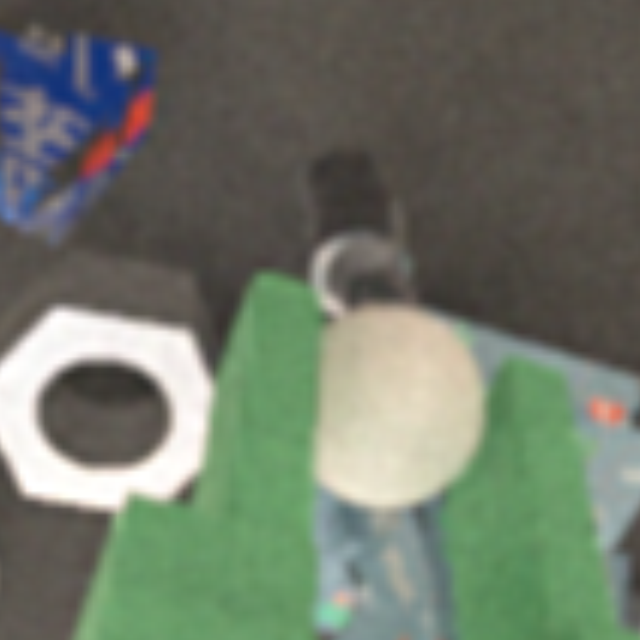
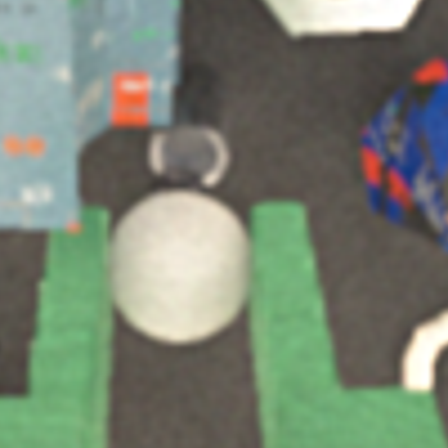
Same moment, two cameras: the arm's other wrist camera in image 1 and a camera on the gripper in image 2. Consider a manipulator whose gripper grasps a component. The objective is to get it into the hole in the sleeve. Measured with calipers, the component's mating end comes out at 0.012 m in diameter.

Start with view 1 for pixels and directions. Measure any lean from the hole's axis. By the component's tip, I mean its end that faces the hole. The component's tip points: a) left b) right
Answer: b
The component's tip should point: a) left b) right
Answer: a
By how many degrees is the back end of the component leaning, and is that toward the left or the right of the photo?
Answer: 5°, toward the left.
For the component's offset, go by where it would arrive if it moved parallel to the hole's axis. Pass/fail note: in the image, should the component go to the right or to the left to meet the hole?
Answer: To the left
